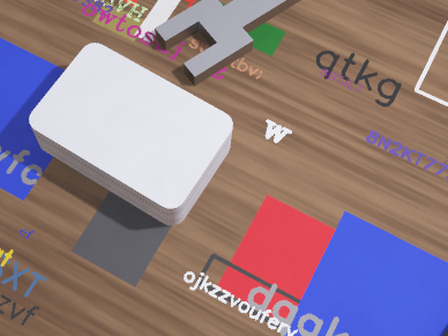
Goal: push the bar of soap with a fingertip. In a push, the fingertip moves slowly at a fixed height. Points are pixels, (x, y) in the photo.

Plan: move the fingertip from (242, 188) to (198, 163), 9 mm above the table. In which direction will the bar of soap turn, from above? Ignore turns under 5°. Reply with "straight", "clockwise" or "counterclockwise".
straight
